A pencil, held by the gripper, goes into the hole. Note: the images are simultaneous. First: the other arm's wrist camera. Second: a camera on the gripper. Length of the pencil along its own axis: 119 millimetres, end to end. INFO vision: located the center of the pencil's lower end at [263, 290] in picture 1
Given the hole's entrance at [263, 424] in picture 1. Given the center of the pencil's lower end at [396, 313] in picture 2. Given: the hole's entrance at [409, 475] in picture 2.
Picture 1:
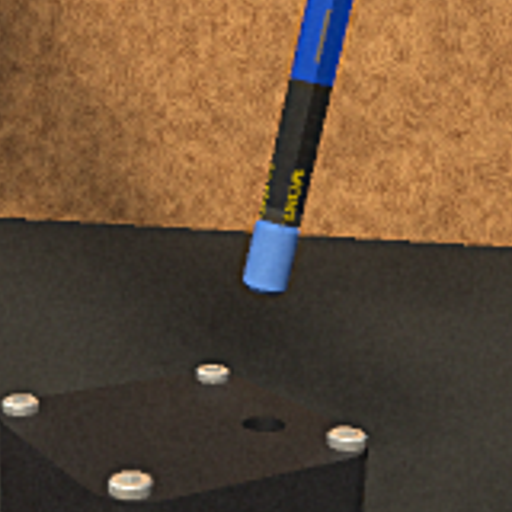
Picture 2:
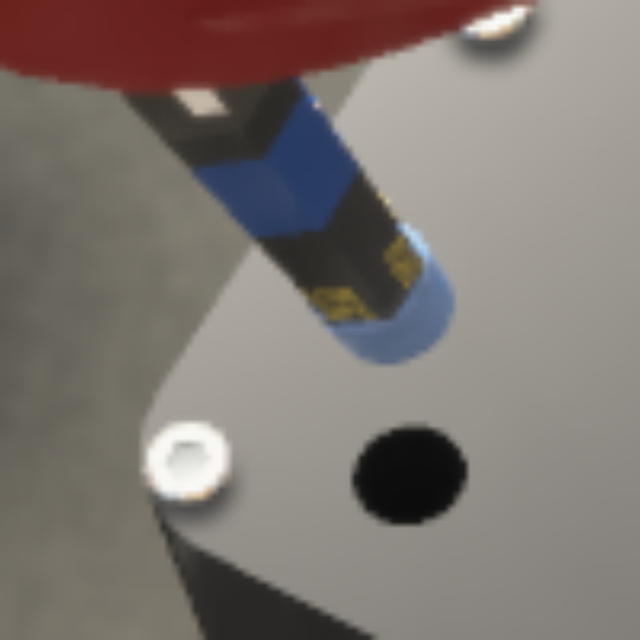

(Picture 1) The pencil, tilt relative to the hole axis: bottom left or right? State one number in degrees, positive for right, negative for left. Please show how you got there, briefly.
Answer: Bottom at [263, 290]
30 mm back along its center line: [304, 110]
If it were straight, that would be at [271, 106]
The difference has a component of 33.3 px right
At about 6.29 px/mm, that's 33.3 / 6.29 = 5.3 mm
Its top leans asin(5.3 / 30) = 10° that way, so its bottom points left
Final answer: -10
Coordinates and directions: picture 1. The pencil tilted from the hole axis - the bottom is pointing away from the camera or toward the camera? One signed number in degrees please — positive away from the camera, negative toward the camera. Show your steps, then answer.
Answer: If it were straight, the pencil would be seen about 78° from end-on
It's seen about 77° from end-on
Its top leans 78 - 77 = 1° toward the camera, so its bottom points away from the camera
Final answer: 1
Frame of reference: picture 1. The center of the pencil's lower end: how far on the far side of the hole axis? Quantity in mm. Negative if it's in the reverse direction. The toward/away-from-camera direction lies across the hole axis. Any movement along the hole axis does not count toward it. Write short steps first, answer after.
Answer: Picture 1: bottom at [263, 290], hole at [263, 424]
Picture 2: bottom at [396, 313], hole at [409, 475]
Let g be the gap along the axis, d the offset away from picture 1's camera, and s the offset to the right in picture 1
s ≈ -1.1 mm
In picture 1 it looks 22.5 mm out along the axis: 0.94 g + 0.34 d = 22.5
In picture 2 it looks 11.3 mm out along the axis: 0.24 g - 0.88 d - 0.4 s = 11.3
Solving: g = 25.8 mm, d = -5.3 mm
Final answer: -5.3
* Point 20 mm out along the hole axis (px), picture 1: [268, 316]
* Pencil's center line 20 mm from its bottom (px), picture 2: [339, 241]
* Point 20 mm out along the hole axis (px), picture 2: [411, 407]
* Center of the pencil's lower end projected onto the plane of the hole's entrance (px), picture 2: [394, 412]
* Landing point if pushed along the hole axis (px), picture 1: [257, 434]
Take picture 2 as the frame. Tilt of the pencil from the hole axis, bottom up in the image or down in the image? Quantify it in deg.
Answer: Up, 3 degrees
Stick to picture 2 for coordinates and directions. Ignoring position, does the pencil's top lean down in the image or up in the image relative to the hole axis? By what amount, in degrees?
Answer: Down, 3 degrees
